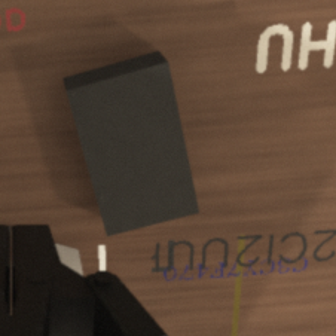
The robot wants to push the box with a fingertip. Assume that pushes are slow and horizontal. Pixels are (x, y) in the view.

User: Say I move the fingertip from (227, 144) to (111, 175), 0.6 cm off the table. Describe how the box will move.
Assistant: It slides, and turns clockwise by about 45° (seen from above).

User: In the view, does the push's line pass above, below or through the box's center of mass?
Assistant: Below it

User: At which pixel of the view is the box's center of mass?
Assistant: (132, 146)

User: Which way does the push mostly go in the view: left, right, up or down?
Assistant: left
